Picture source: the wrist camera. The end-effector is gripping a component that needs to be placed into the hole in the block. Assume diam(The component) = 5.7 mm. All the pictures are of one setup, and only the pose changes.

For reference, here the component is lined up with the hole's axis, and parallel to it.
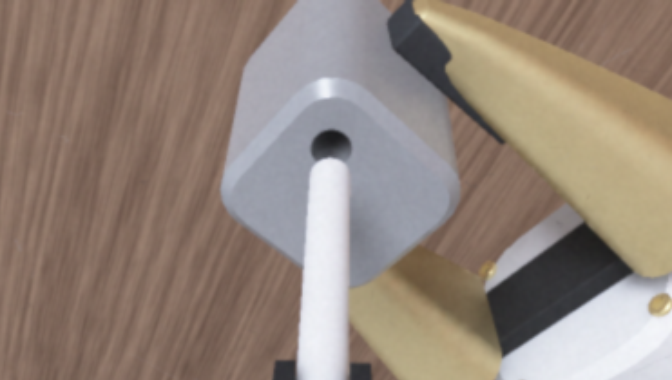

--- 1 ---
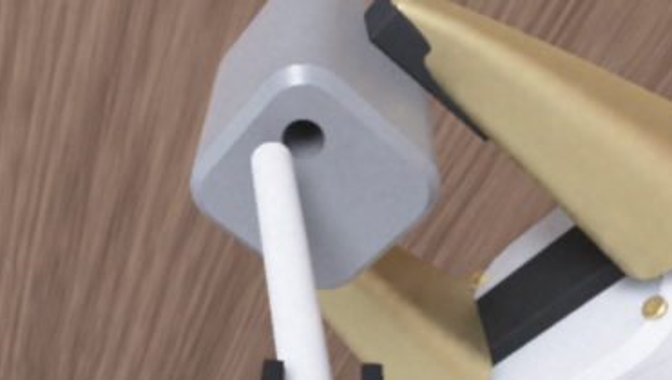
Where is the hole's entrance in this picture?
x=303, y=139
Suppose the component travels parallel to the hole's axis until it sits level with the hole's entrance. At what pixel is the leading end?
x=272, y=146

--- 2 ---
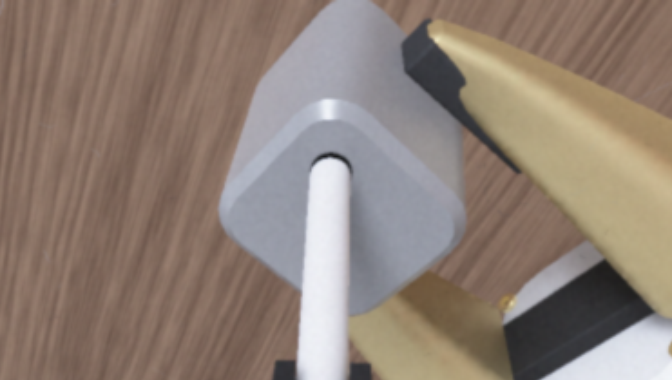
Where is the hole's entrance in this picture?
x=331, y=172
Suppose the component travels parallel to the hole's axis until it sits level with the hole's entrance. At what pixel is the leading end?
x=330, y=172

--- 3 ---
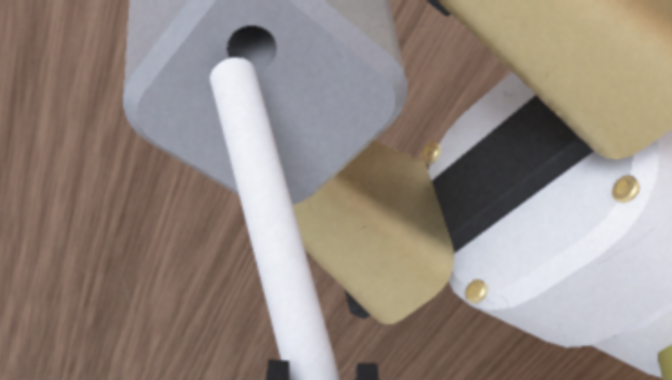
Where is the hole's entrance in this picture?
x=251, y=48
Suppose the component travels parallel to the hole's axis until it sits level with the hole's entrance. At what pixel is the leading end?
x=231, y=67

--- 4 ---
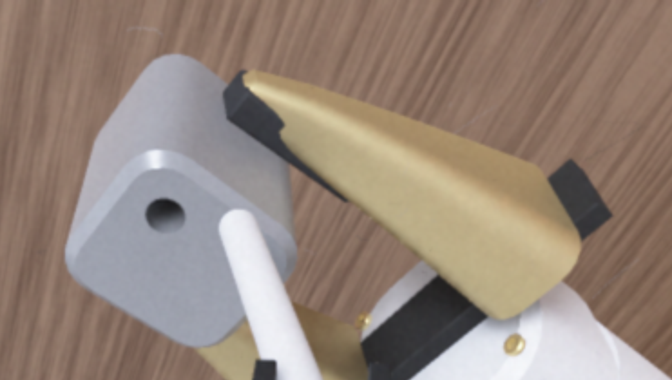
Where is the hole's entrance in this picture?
x=165, y=216
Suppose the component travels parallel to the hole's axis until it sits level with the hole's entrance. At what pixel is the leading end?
x=237, y=207

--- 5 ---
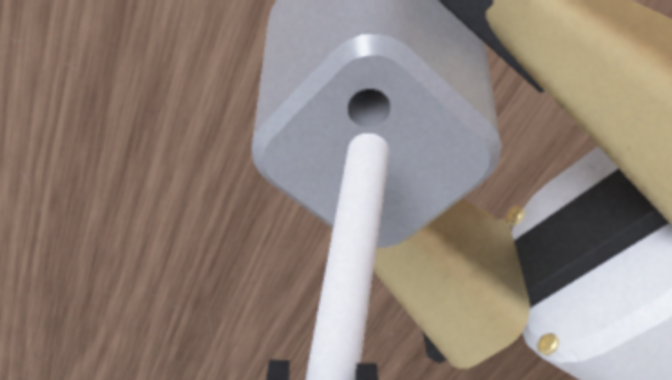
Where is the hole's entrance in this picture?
x=368, y=108
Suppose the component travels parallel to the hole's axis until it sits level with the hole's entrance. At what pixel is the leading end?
x=369, y=117

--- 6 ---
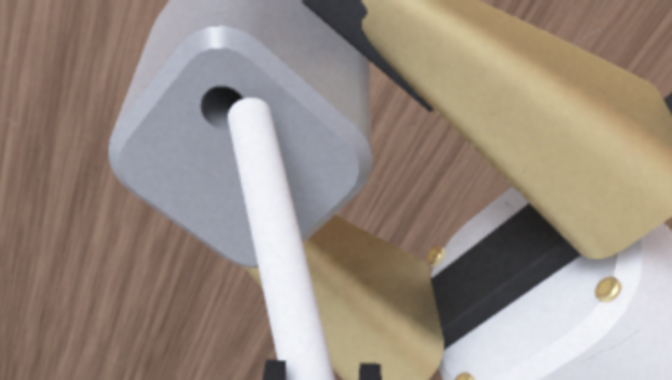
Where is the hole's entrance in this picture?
x=223, y=108
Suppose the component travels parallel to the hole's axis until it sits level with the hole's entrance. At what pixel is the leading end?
x=249, y=108

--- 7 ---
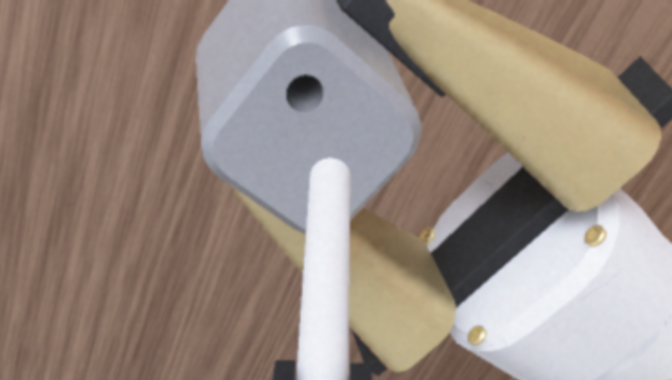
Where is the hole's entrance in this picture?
x=304, y=93
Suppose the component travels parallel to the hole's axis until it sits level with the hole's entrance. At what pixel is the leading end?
x=310, y=102
